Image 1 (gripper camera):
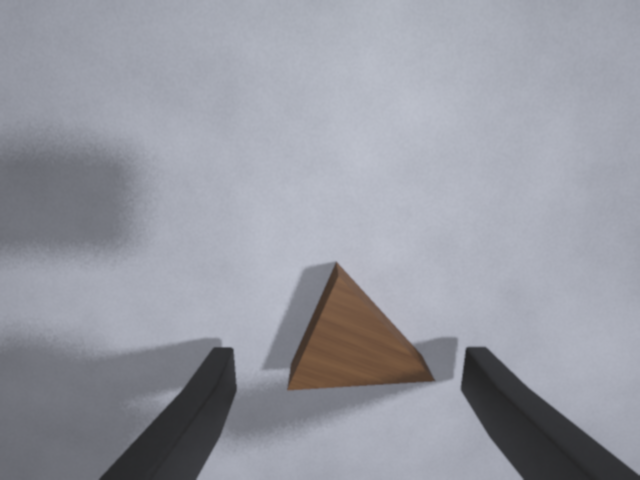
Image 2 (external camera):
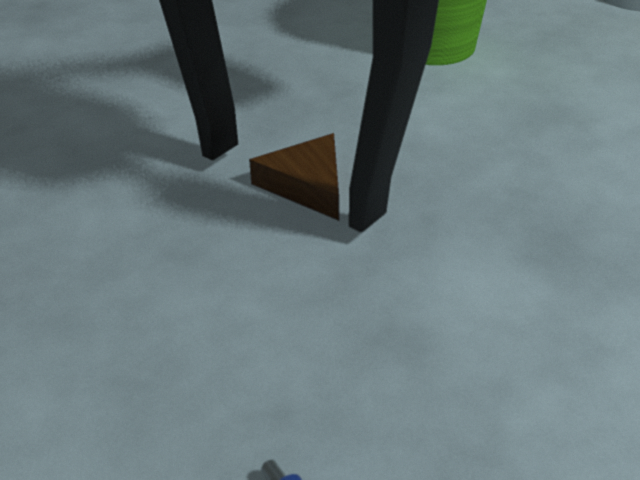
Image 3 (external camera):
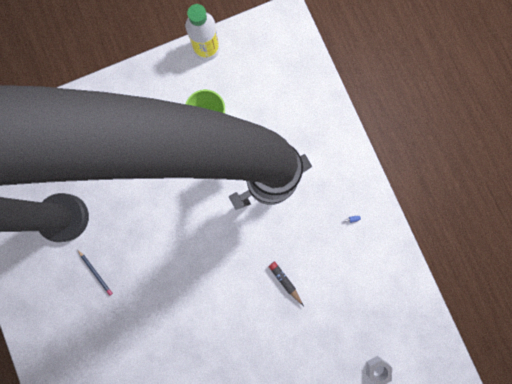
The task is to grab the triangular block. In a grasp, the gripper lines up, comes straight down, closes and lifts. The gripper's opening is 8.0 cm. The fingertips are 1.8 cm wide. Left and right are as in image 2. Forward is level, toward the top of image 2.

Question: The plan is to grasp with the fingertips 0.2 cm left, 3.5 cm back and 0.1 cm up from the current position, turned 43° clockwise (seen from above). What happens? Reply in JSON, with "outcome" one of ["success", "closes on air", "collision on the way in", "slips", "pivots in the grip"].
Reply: {"outcome": "collision on the way in"}
